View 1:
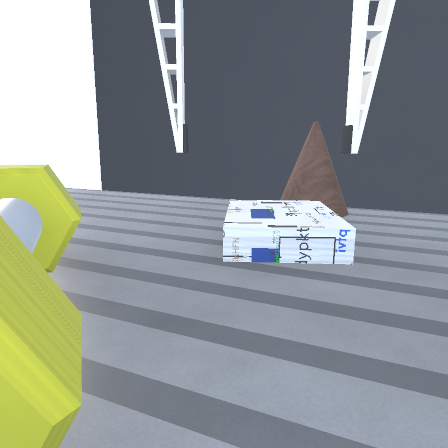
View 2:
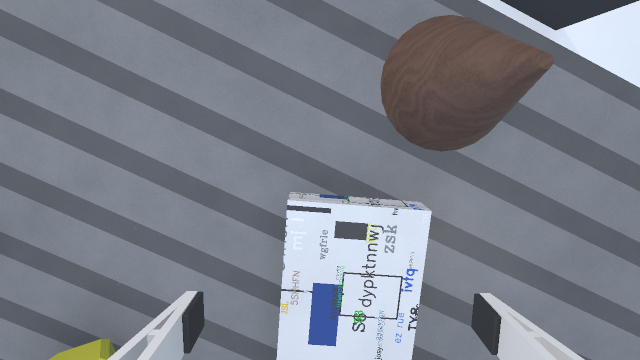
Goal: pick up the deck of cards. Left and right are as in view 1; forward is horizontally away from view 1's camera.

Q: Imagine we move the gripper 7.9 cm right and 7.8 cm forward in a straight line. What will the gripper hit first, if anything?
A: Nothing
